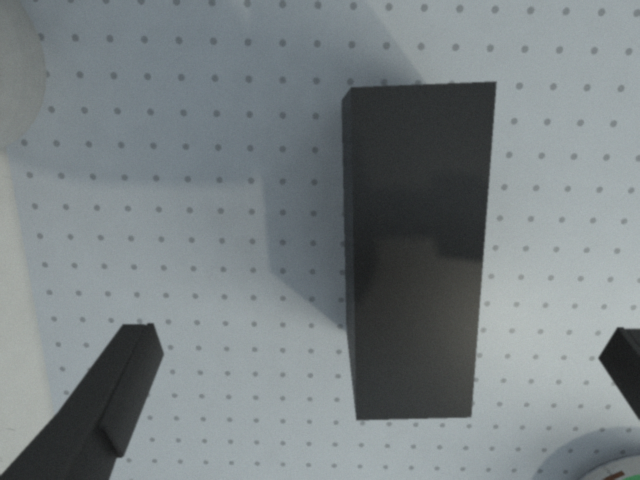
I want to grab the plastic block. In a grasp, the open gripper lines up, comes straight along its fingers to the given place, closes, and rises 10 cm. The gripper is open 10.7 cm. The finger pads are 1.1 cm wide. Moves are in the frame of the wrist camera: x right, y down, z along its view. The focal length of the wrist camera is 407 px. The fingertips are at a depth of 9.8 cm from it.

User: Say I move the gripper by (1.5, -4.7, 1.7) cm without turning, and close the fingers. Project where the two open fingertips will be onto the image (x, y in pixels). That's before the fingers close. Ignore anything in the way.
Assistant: (237, 156) and (617, 158)

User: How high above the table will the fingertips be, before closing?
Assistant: 5.4 cm

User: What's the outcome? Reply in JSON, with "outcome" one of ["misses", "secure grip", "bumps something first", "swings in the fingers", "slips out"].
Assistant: {"outcome": "secure grip"}
